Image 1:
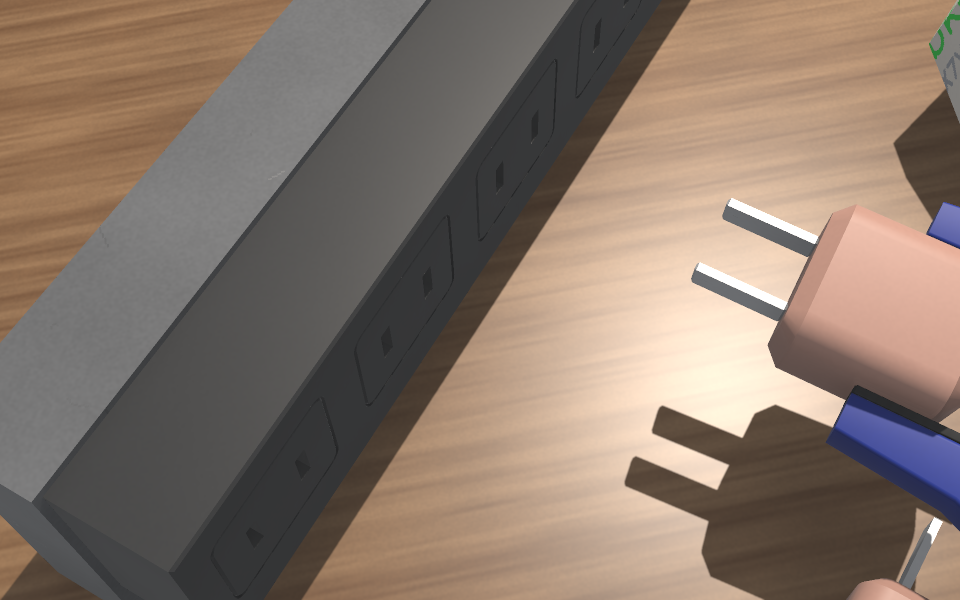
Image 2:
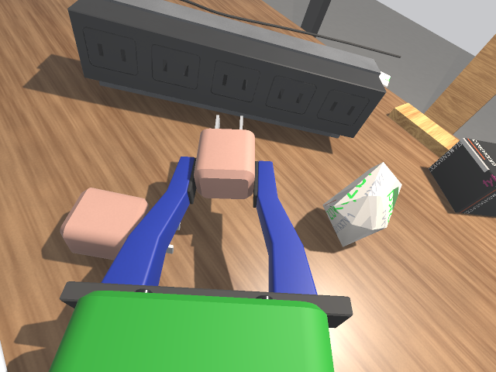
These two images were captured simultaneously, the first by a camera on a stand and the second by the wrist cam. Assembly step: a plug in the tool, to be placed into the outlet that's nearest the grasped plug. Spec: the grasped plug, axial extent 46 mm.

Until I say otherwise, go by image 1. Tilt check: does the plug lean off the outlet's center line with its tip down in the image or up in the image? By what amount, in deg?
0°

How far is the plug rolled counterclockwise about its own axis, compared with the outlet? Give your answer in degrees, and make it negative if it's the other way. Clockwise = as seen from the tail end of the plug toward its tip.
11

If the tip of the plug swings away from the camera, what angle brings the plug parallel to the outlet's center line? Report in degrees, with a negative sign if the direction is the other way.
5

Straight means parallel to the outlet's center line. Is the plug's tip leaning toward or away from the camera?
It's leaning toward the camera.
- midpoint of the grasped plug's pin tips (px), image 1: (709,239)
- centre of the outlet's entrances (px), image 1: (517,151)
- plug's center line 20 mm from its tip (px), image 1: (821,289)
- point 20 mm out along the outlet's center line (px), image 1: (619,197)
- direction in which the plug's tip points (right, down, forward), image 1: [-0.89, -0.43, 0.18]
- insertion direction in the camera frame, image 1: [-0.87, -0.42, 0.26]
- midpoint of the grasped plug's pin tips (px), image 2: (229,119)
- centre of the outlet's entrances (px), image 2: (234,82)
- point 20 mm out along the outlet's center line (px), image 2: (232,100)
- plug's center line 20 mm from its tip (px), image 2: (227,146)
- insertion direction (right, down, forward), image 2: [0.04, -0.77, 0.63]
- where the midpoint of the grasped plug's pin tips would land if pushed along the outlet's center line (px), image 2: (234,83)
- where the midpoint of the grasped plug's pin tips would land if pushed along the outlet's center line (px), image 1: (517,153)

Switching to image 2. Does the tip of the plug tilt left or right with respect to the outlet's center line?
left

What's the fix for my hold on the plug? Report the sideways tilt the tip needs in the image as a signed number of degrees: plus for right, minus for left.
2°
